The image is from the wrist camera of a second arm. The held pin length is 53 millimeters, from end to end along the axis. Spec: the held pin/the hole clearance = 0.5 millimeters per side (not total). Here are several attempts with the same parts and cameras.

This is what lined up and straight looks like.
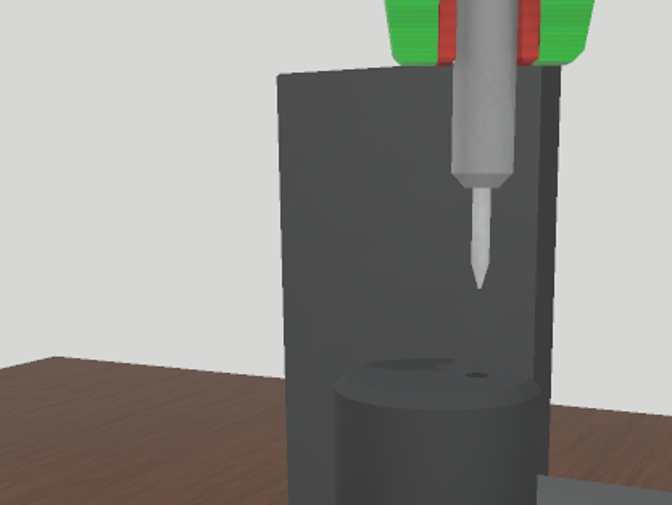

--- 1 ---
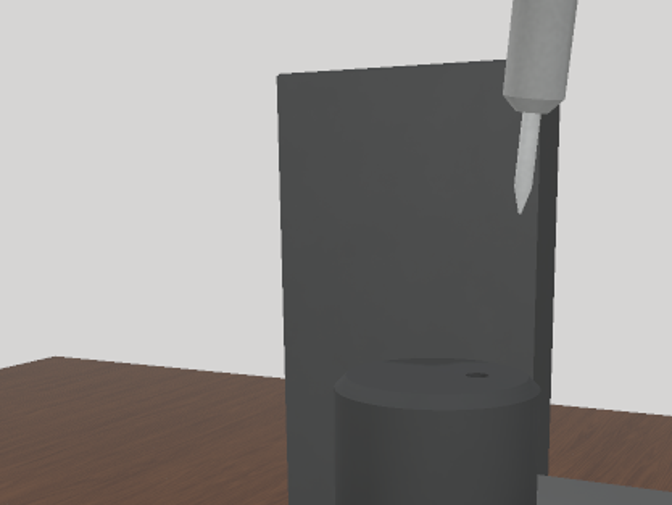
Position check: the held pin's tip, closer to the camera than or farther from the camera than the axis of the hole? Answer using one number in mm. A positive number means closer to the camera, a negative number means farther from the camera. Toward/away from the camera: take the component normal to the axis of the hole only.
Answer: -4.5

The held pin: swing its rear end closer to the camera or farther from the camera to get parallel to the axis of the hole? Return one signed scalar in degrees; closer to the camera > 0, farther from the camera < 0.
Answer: -8
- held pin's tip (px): (519, 213)
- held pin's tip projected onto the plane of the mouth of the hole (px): (514, 370)
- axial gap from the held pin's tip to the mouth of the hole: 23.1 mm

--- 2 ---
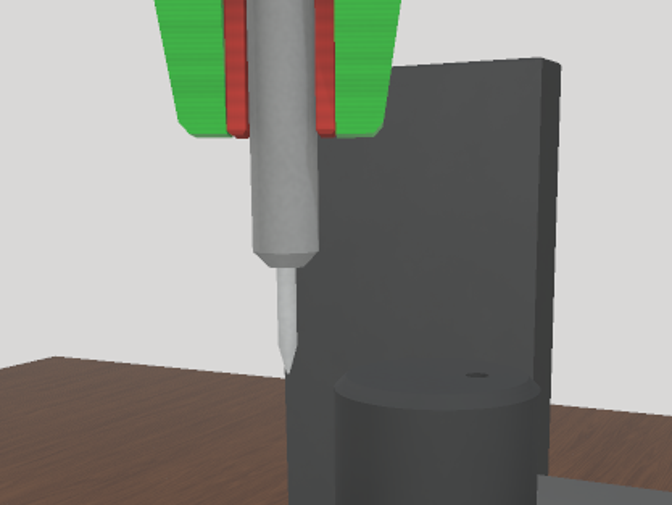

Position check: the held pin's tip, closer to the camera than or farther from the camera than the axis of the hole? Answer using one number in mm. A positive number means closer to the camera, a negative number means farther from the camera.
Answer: +12.8

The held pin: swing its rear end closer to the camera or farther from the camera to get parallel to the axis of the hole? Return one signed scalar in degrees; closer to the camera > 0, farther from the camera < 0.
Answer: 0
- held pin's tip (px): (288, 373)
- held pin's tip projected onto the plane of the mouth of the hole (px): (288, 393)
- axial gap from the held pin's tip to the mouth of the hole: 2.8 mm
